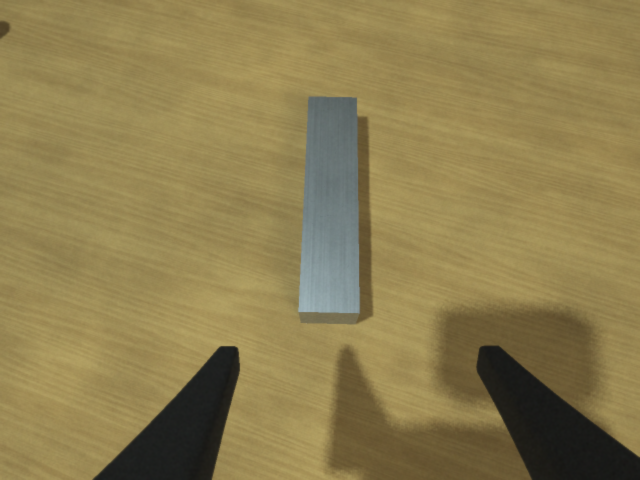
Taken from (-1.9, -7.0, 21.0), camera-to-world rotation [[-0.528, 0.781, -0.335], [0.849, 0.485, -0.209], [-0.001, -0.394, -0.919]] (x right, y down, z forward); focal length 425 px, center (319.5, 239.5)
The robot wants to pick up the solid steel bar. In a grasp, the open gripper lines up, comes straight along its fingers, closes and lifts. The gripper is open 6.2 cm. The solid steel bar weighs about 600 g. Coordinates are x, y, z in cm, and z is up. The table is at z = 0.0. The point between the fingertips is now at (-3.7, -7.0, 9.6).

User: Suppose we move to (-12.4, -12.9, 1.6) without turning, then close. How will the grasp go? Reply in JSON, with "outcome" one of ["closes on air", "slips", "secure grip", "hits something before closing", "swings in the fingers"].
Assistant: {"outcome": "secure grip"}
